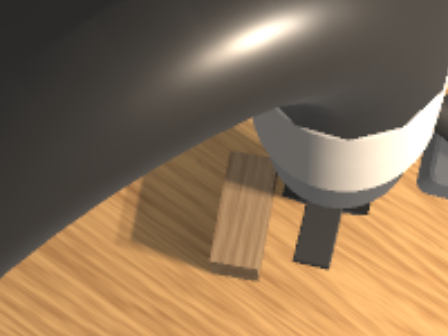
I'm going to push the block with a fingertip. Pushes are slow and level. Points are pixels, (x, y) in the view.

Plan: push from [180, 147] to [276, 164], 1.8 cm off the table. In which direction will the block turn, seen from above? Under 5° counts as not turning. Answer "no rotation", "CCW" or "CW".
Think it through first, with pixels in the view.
In the view, it goes mostly right.
The center of mass is at [244, 216].
The push's line passes above the center of mass.
Pushing right, above the center of mass, turns it clockwise.
Answer: CW
